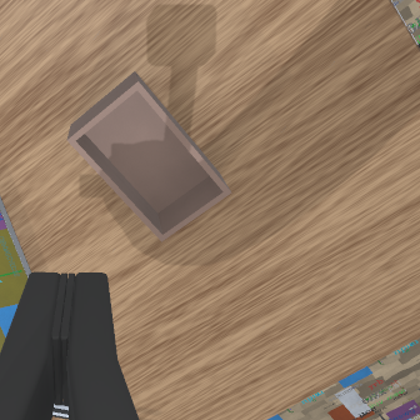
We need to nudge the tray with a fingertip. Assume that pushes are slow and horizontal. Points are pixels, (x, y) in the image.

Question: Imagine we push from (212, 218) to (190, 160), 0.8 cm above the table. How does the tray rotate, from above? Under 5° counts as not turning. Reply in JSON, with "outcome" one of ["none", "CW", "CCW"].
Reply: {"outcome": "CCW"}
